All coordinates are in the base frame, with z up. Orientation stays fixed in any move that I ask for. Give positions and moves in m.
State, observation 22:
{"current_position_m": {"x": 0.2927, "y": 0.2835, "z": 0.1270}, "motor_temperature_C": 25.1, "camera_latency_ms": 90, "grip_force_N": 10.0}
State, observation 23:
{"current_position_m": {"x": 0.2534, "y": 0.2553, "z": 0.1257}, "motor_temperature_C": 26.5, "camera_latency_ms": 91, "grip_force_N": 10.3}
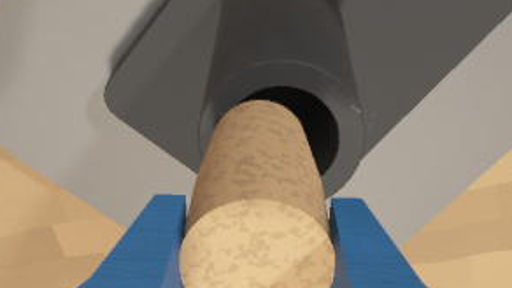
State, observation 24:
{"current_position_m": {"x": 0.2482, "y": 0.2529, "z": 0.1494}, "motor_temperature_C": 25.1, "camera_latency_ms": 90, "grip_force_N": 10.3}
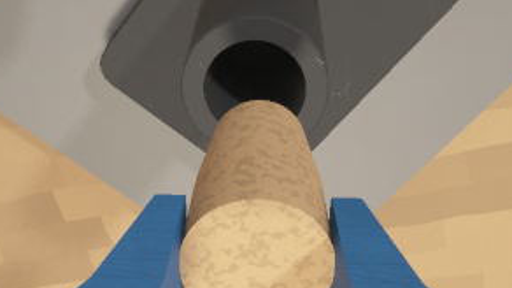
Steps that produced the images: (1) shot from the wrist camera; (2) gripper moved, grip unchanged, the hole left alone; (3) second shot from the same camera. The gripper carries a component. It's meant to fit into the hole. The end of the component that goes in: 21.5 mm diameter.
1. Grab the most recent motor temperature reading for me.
25.1 C
